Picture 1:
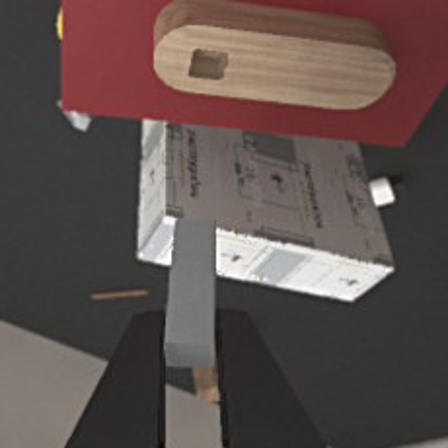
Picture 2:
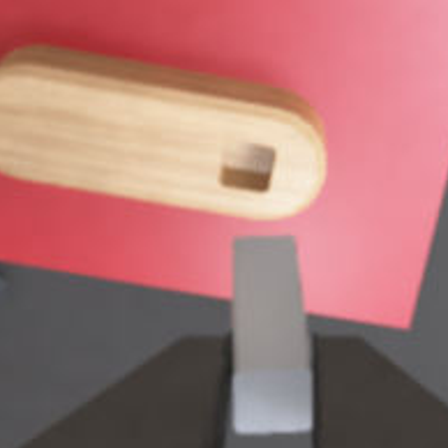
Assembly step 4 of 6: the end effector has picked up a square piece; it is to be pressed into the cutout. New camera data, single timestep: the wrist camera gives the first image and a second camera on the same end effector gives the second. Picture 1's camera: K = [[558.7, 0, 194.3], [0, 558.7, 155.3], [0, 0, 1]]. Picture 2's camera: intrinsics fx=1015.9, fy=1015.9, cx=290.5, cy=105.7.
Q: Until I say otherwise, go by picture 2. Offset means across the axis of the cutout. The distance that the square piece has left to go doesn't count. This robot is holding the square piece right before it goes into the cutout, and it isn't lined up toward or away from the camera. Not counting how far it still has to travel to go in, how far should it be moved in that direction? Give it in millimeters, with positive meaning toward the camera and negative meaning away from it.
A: -5.8 mm

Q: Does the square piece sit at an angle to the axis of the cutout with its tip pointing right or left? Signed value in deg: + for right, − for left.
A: -4.7

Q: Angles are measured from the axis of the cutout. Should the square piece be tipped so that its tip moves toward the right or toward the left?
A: Its tip should move toward the right.

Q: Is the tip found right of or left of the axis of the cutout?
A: Right

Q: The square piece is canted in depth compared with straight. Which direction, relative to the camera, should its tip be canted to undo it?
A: Away from the camera

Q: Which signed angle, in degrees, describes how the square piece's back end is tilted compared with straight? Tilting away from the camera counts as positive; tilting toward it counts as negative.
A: +5.0°

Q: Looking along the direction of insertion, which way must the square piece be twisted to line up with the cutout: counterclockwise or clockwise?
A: clockwise

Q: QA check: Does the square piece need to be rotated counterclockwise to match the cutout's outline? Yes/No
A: No
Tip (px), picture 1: (195, 232)
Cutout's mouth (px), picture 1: (208, 65)
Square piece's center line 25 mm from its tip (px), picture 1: (189, 355)
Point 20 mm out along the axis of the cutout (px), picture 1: (213, 125)
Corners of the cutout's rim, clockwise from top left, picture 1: (194, 48), (230, 53), (222, 81), (187, 76)
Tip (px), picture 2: (264, 263)
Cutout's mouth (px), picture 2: (247, 167)
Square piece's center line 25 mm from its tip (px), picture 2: (273, 401)
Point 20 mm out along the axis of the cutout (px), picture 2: (240, 219)
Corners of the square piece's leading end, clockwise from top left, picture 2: (231, 236), (296, 234), (296, 288), (232, 291)
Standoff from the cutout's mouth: 0.0433 m
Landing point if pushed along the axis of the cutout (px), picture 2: (273, 137)
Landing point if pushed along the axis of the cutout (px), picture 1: (190, 82)

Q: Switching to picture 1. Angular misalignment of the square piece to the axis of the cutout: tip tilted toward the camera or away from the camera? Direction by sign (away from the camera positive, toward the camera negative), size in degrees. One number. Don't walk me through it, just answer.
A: 5.7

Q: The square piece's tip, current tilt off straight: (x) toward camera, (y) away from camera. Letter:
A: y

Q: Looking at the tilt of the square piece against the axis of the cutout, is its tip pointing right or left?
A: Right

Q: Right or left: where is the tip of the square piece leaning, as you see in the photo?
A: right
